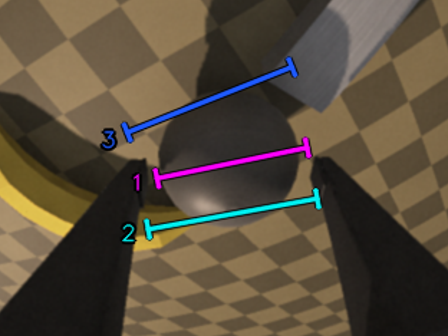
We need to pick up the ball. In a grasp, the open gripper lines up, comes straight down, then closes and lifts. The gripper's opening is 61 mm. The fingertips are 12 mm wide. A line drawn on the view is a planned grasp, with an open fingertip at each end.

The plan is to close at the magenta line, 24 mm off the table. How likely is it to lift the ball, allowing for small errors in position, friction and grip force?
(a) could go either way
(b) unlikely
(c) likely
c
